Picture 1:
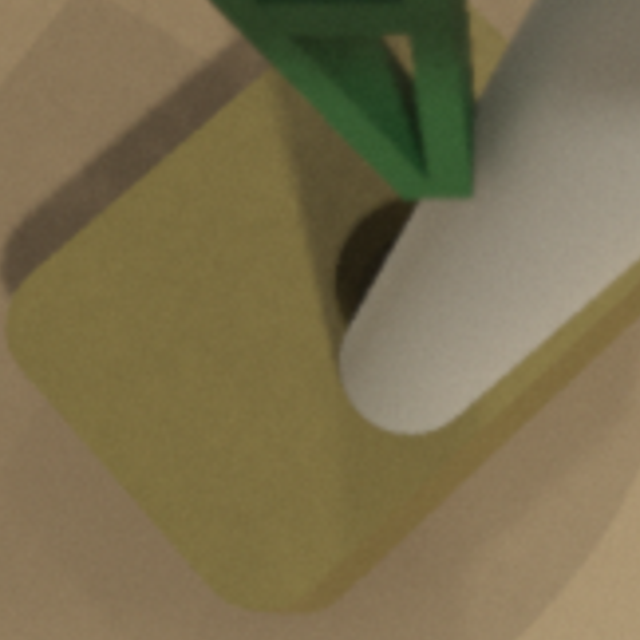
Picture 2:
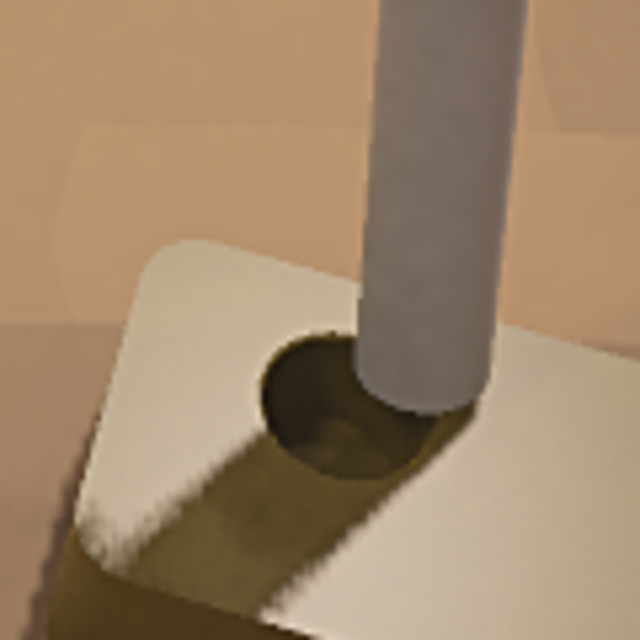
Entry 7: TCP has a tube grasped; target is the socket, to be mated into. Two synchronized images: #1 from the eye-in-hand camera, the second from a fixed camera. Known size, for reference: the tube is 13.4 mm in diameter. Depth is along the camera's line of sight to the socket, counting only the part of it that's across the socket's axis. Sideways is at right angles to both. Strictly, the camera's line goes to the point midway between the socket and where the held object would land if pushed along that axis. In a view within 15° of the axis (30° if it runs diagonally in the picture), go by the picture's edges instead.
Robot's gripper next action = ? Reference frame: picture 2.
Tilt the tube's top 11.7° right and 7.6° closer to the camera, pivoting on its bottom. Shift the tube 5.5 mm left and 6.8 mm closer to the camera. Then push it straight in.
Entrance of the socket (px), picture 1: [419, 277]
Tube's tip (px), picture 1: [410, 363]
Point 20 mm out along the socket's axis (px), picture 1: [395, 232]
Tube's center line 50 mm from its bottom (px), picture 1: [504, 248]
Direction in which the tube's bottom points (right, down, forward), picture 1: [-0.24, 0.27, 0.93]
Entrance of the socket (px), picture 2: [346, 405]
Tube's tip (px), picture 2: [422, 364]
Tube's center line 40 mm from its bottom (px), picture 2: [449, 47]
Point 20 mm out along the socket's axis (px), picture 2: [390, 285]
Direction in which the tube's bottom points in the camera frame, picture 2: [0.04, 0.80, 0.59]
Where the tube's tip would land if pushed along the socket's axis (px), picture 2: [418, 374]
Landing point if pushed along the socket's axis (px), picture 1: [412, 366]

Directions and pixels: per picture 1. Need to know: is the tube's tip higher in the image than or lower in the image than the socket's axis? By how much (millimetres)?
Lower, 8.7 mm

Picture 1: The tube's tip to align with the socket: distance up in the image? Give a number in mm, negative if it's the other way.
8.7
